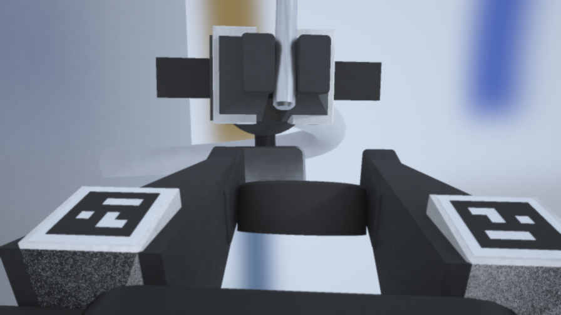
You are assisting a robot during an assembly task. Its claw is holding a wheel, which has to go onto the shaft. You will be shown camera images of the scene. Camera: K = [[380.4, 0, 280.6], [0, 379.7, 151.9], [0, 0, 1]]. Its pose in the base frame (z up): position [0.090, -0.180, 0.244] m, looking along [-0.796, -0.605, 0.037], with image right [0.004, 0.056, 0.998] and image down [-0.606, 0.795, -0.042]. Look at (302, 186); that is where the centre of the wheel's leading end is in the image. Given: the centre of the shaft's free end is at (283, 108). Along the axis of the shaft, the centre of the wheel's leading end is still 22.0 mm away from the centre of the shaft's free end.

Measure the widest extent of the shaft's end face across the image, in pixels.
15 px

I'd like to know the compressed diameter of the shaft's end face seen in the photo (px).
4 px

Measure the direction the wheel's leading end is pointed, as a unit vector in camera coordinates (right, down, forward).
[0.03, -0.99, 0.17]

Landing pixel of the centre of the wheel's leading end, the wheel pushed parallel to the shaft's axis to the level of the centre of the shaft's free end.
(303, 108)

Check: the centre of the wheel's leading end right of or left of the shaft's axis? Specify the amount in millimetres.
right, 5.5 mm

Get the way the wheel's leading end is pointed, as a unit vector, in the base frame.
[0.47, -0.88, 0.08]

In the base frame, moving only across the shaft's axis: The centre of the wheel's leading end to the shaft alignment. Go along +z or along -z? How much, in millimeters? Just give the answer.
-z, 5.5 mm

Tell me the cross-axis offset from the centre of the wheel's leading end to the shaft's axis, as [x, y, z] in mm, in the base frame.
[-0.2, -0.6, -5.5]
